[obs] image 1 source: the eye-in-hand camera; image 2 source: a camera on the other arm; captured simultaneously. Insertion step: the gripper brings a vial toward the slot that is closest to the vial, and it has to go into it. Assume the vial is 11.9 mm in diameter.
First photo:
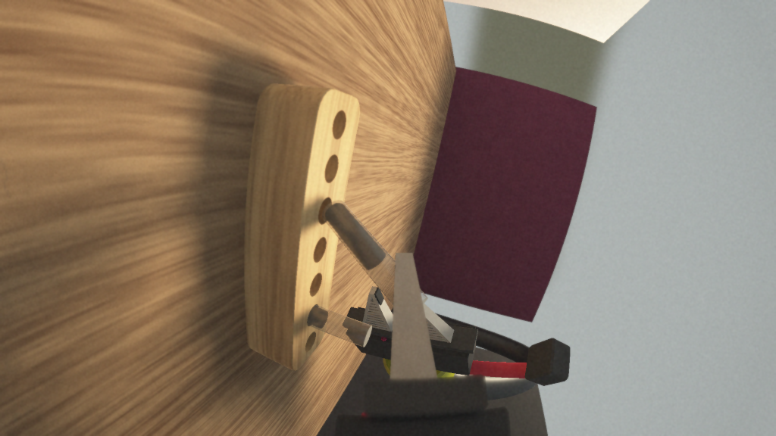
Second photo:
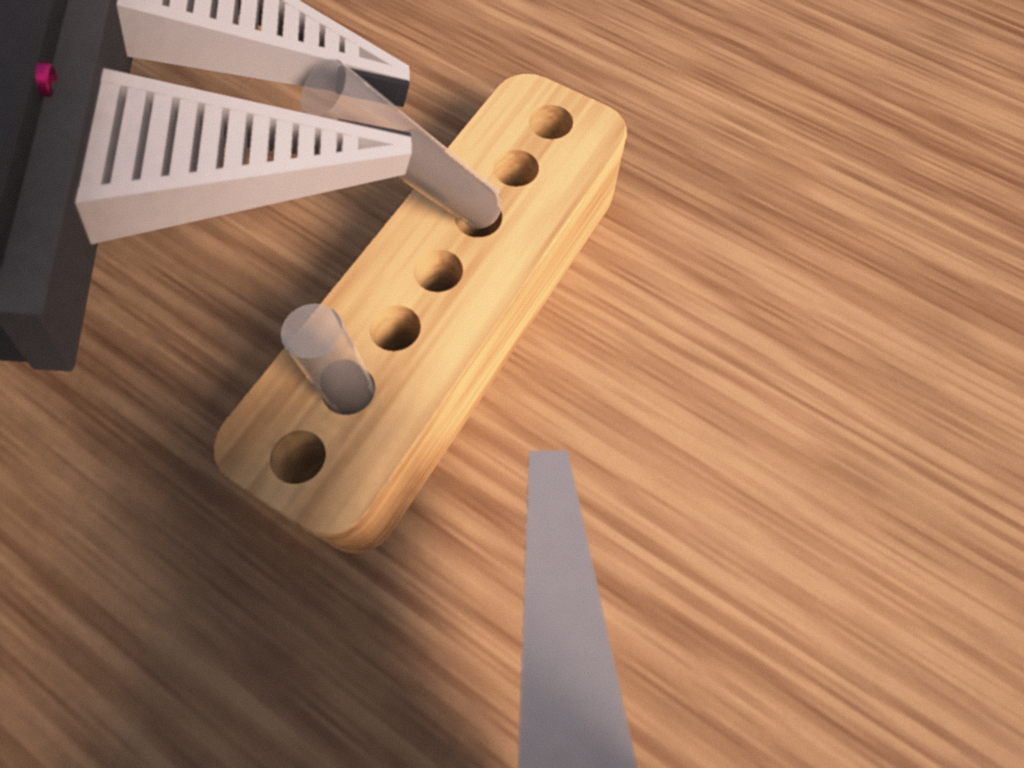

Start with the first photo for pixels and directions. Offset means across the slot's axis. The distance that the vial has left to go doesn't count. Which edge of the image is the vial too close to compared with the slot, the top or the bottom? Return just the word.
top
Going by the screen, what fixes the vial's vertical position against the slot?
Bring it lower
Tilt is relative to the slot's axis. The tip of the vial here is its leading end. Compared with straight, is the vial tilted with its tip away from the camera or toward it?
It's tilted with its tip away from the camera.
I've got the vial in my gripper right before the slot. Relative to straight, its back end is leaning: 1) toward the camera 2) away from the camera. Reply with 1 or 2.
1
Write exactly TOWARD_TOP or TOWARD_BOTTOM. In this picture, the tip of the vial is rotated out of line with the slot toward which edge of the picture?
TOWARD_TOP
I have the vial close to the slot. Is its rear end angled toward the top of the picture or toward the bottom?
Bottom
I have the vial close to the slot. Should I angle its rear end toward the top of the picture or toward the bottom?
Top
